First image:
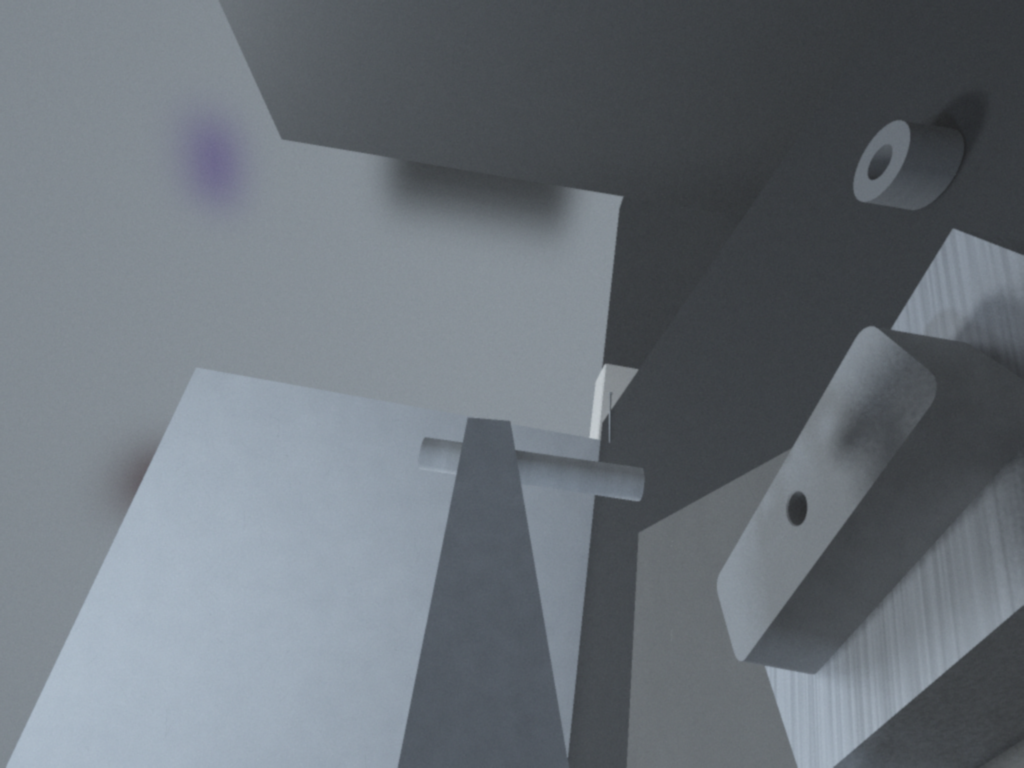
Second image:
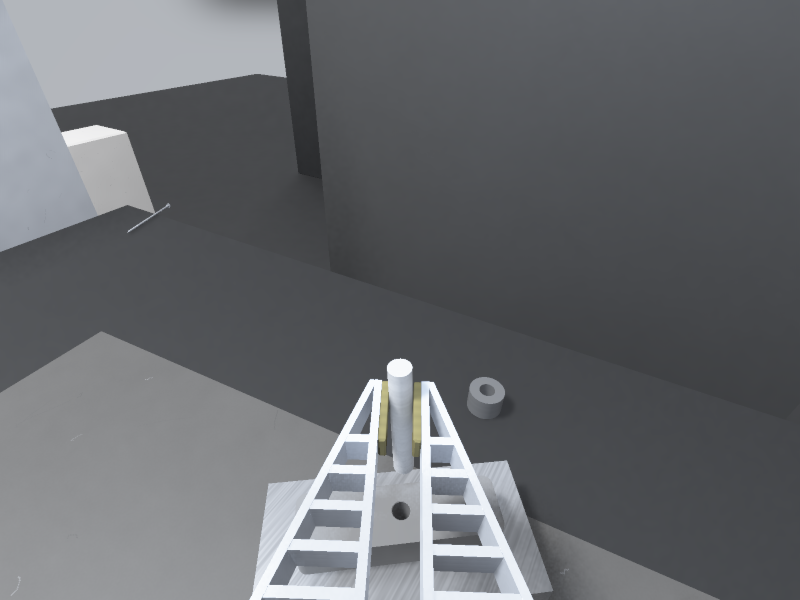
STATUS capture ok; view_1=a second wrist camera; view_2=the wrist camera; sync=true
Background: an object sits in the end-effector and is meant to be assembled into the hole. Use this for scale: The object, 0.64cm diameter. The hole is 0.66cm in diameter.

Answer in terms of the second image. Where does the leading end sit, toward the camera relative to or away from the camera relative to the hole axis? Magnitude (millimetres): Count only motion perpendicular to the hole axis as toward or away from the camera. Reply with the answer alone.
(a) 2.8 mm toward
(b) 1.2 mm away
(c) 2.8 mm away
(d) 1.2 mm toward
d

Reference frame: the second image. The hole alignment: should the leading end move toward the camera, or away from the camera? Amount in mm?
Away, 1.2 mm
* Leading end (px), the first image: x=640, y=484
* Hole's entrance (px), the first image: x=796, y=507
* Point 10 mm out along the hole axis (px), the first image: x=745, y=498
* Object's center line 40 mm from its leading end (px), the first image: x=437, y=455
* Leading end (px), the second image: x=403, y=464
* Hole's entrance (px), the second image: x=401, y=510
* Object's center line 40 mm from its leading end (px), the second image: x=400, y=375
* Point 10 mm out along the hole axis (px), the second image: x=401, y=495
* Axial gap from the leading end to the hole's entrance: 30.8 mm
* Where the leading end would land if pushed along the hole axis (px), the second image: x=401, y=513
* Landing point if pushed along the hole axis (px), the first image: x=798, y=513

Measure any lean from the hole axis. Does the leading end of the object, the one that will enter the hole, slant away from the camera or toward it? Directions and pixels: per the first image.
toward

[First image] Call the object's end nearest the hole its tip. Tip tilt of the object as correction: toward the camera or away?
As correction, the tip should be tilted 2° away from the camera.
